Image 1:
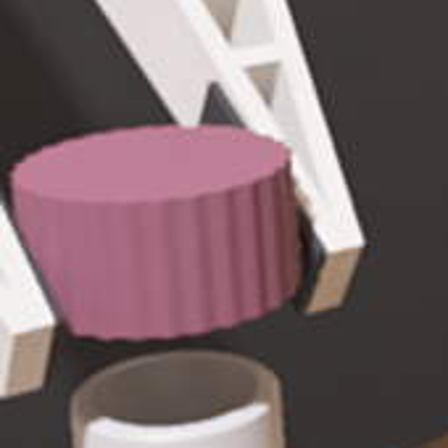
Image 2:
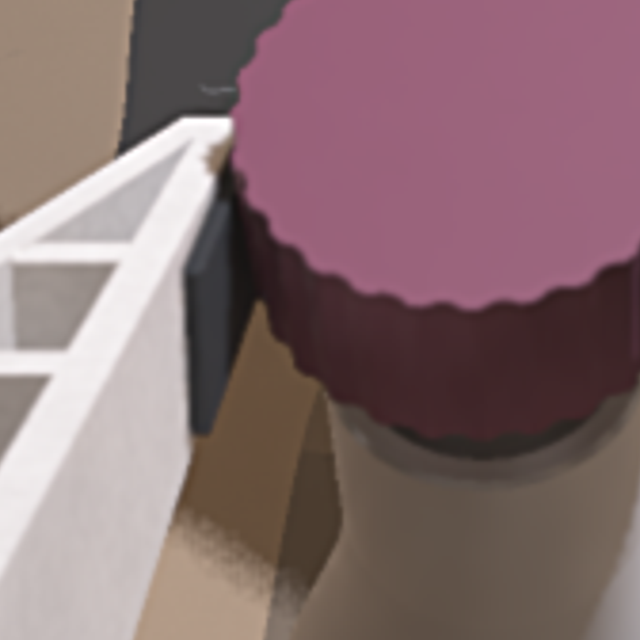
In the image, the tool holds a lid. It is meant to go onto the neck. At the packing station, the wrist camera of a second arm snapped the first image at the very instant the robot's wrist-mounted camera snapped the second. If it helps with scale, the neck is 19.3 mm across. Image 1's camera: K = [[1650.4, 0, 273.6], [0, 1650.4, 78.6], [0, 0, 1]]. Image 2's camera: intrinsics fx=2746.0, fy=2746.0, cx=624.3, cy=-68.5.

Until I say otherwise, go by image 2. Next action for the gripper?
It's lined up and straight, so push it straight on.
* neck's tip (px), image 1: (174, 390)
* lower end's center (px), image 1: (163, 286)
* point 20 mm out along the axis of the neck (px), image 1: (156, 184)
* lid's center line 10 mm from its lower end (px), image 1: (154, 181)
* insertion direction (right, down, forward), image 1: [0.07, 0.97, 0.23]
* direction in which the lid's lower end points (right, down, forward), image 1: [0.07, 0.97, 0.22]
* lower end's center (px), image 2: (481, 245)
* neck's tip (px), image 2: (487, 343)
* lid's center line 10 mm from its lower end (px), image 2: (473, 132)
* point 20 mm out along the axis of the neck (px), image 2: (474, 126)
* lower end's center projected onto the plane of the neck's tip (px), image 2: (488, 350)
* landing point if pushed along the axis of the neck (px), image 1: (172, 389)
